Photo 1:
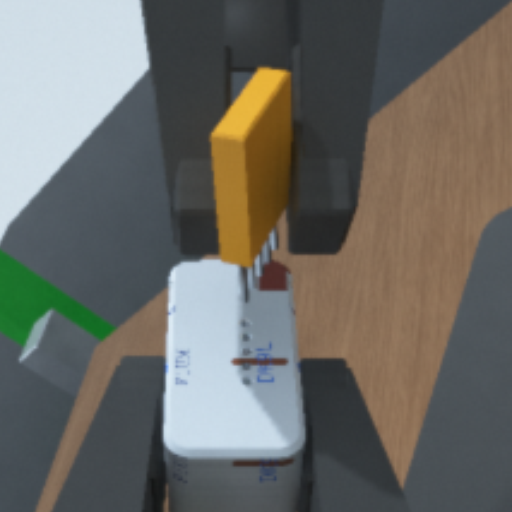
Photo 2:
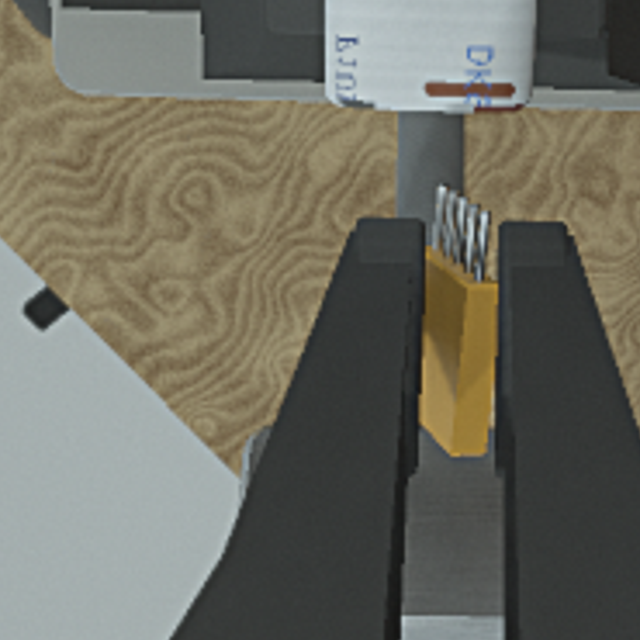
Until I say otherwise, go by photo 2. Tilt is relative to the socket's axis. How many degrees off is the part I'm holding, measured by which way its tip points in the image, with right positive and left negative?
4°
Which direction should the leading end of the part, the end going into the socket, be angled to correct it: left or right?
left
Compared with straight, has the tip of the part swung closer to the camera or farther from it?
farther
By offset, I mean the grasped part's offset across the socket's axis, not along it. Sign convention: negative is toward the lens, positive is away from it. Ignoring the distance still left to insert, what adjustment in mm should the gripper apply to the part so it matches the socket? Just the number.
2
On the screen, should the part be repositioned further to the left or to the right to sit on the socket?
It should be repositioned further to the left.
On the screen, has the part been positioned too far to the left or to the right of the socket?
It has been positioned too far to the right.
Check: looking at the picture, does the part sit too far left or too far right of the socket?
Too far right
